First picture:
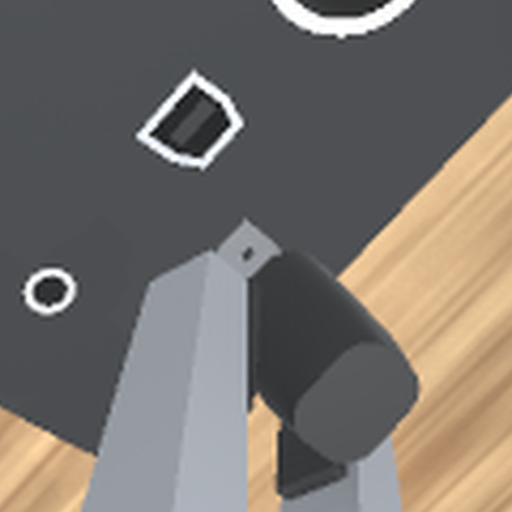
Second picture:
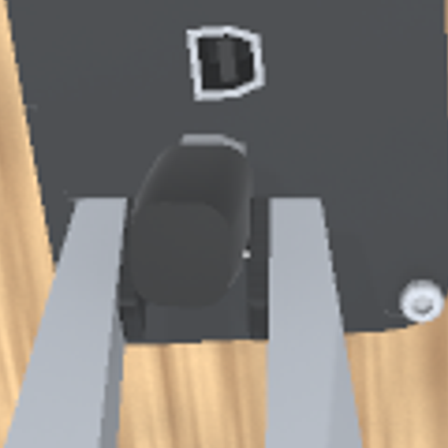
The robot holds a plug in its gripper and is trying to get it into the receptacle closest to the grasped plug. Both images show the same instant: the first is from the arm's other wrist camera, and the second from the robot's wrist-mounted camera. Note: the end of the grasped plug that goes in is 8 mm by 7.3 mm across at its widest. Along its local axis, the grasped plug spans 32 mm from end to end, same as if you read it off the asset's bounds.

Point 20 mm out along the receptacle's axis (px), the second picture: (215, 116)
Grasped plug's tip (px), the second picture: (214, 165)
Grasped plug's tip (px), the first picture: (242, 264)
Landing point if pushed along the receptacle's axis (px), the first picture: (182, 141)
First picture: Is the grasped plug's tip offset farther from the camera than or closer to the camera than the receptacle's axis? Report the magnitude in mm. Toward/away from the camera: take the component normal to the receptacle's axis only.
Farther, 1.4 mm
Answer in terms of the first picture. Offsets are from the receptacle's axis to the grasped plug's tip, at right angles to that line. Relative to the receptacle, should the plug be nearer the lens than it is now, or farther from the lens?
Nearer
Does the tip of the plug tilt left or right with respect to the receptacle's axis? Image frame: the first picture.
Left
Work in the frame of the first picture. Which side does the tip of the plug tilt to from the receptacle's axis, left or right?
Left
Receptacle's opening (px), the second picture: (226, 62)
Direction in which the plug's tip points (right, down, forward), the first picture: [-0.39, -0.48, 0.79]
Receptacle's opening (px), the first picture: (194, 125)
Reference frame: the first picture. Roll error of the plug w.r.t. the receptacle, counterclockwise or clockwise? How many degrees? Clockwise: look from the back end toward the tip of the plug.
Clockwise, 5°
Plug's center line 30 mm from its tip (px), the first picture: (349, 395)
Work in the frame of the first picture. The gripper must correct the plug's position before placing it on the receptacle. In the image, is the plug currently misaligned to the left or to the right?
To the left
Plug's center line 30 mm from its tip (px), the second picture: (182, 249)
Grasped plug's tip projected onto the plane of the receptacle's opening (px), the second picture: (230, 79)
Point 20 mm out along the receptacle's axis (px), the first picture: (234, 203)
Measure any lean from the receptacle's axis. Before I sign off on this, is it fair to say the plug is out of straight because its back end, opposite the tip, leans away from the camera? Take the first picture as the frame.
No
